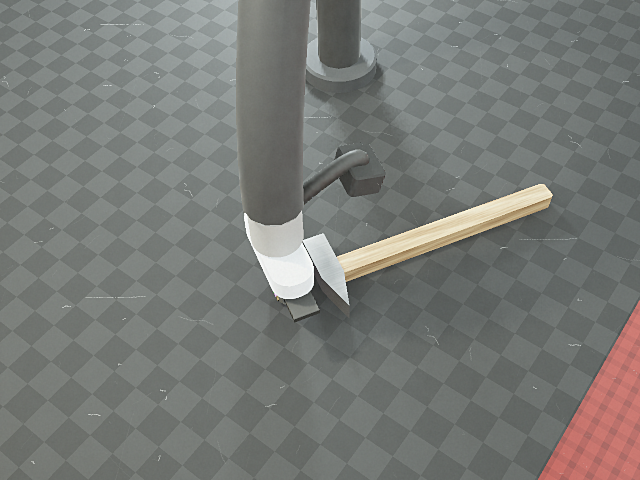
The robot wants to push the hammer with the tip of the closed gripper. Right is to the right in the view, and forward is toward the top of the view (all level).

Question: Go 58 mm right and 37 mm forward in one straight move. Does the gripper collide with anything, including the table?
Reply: Yes
